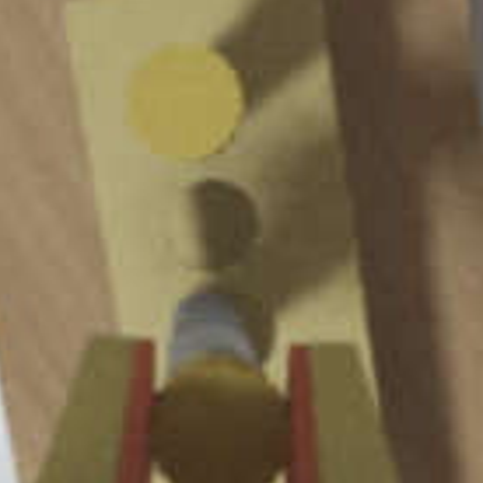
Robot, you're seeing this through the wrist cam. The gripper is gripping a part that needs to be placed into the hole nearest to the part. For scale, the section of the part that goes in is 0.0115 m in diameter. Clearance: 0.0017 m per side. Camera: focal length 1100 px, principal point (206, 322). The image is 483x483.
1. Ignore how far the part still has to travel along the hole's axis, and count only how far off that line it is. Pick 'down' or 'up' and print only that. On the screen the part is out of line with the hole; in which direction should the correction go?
down
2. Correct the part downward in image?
Yes
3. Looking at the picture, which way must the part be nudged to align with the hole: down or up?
Down
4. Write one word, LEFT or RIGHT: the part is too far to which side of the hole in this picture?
LEFT
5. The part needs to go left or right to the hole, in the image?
Right
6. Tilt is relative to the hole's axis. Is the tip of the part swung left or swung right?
It's swung left.
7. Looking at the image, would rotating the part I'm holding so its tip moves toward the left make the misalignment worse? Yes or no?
Yes
